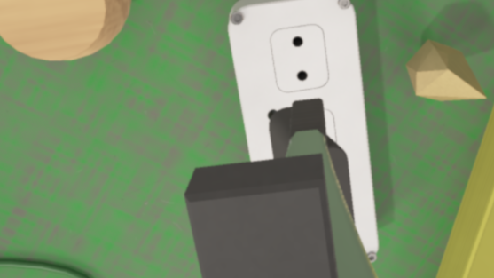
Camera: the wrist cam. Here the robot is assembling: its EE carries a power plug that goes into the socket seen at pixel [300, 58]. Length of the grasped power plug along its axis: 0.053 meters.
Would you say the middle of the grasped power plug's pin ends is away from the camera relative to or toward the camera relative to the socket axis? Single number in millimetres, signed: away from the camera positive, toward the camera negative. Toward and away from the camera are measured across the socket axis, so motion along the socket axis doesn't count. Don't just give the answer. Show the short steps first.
Tip at (275, 137), socket at (300, 58)
Gap along the axis ≈ 88.8 mm
Pushed straight in, it lands at (266, 69)
Its miss has a component of 2.5 px away from the camera
Scale that way ≈ 1.8 px/mm
Offset = 2.5 / 1.8 = 1.4 mm
=> +1.4
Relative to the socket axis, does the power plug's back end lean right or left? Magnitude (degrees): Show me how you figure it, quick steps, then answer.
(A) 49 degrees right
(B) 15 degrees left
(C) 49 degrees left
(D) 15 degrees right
Tip at (275, 137)
10 mm back along its center line: (284, 147)
If it were straight, that would be at (277, 148)
The difference has a component of 7.1 px right
At about 2.77 px/mm, that's 7.1 / 2.77 = 2.6 mm
Its back end leans asin(2.6 / 10) = 15° that way, so its tip points left
=> D
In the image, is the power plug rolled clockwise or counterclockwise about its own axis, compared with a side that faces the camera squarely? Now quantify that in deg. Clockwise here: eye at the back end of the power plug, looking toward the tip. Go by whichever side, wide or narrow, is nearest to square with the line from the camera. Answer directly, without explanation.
28 degrees clockwise
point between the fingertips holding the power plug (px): (317, 179)
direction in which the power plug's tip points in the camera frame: [-0.37, -0.25, 0.90]
